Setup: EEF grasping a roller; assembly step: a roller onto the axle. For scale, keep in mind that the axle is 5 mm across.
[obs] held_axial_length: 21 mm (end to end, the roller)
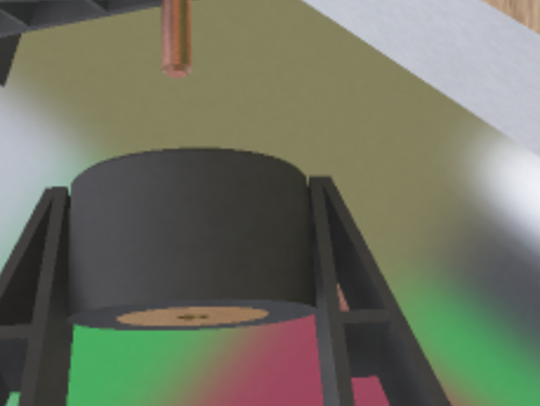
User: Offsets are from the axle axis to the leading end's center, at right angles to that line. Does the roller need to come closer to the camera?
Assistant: Yes.
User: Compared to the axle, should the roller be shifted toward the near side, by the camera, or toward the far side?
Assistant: Toward the near side, 1.8 mm.
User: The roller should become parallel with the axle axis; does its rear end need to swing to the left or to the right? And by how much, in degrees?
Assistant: 0.0 deg
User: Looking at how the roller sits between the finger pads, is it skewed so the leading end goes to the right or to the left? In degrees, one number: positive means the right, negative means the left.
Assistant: 0.0
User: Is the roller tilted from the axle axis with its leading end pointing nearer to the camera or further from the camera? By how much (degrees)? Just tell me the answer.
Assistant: 0.0 deg
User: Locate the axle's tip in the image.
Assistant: (177, 74)
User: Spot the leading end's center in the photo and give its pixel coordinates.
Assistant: (190, 183)
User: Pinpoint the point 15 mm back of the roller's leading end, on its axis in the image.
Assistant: (192, 278)
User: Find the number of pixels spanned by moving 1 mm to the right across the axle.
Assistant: 6.1
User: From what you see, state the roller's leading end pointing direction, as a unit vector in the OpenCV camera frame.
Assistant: [-0.04, -0.94, 0.35]
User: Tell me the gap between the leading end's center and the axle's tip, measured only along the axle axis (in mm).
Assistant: 18.1
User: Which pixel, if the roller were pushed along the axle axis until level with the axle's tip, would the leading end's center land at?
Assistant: (187, 78)
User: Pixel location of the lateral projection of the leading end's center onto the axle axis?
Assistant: (178, 180)
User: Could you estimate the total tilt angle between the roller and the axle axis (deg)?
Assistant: 0.0
